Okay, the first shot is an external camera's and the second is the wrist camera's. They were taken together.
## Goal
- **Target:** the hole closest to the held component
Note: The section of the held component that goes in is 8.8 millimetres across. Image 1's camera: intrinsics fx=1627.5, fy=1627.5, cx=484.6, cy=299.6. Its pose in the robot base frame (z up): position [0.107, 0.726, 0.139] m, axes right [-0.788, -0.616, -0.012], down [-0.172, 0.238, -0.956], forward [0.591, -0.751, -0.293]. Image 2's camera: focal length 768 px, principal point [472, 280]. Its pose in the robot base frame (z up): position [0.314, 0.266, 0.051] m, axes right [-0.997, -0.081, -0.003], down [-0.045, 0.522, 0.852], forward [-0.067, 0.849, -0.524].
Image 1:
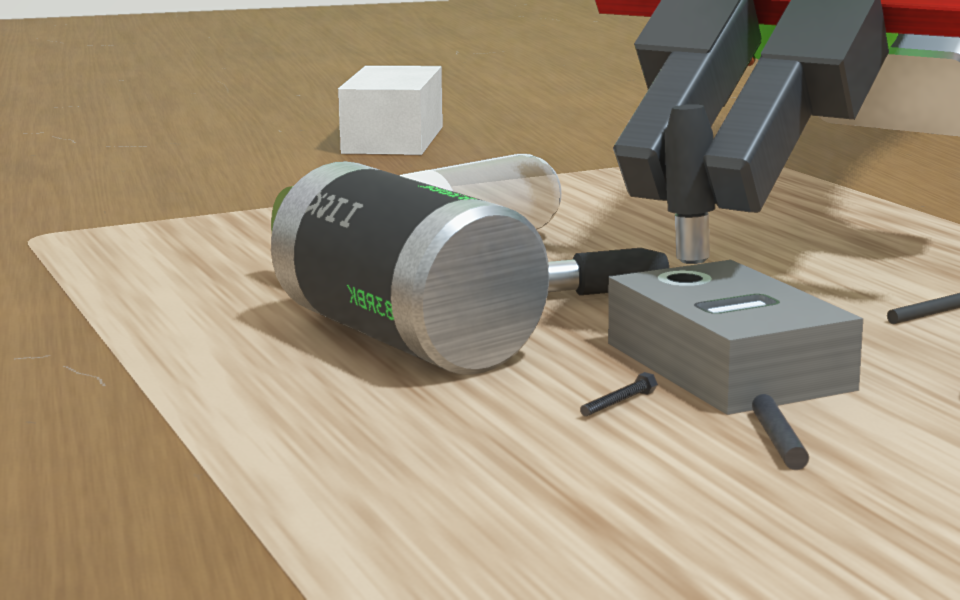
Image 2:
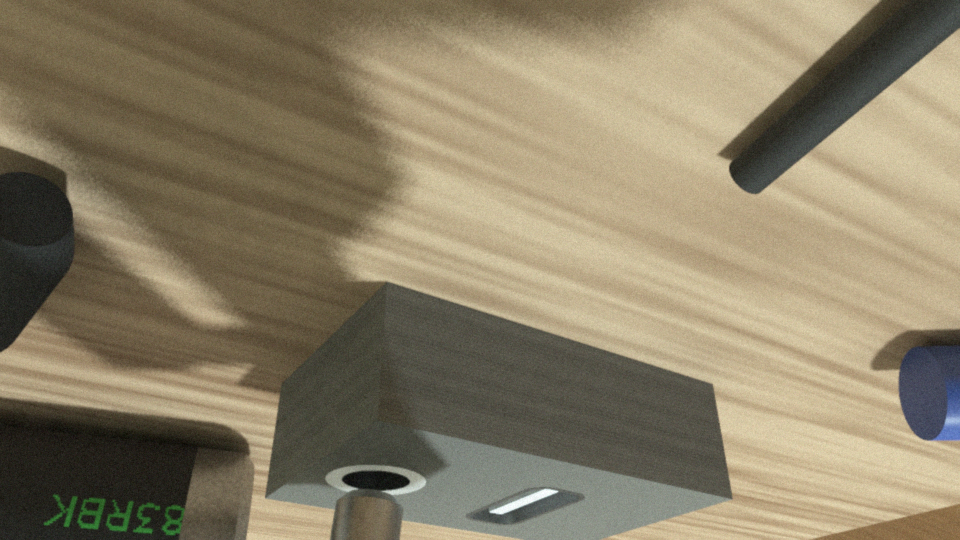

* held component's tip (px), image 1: [693, 261]
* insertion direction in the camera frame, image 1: [0.01, 0.96, 0.29]
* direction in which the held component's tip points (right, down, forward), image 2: [0.07, -0.85, 0.52]
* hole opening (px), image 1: [684, 278]
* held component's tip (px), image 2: [371, 496]
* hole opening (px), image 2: [376, 480]
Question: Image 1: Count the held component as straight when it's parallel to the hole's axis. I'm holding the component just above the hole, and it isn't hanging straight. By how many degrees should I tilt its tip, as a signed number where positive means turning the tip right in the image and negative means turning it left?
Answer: -3°
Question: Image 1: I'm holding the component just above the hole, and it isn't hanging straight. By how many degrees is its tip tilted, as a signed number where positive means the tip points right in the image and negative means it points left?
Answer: 3°
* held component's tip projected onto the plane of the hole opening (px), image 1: [693, 274]
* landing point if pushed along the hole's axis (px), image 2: [373, 470]
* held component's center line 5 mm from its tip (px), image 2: [365, 534]
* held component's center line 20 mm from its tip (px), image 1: [690, 186]
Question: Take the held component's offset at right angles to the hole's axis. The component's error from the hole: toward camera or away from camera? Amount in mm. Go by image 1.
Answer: Away from camera, 4.1 mm.
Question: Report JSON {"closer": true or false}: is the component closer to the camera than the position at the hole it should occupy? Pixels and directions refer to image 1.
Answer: {"closer": false}
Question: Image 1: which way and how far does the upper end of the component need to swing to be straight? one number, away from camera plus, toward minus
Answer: -2°
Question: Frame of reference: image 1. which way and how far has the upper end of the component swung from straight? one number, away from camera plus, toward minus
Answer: +2°
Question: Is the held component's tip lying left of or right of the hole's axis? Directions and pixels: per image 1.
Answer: right
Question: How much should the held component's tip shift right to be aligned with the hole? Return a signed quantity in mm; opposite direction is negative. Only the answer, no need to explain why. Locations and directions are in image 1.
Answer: -2.1
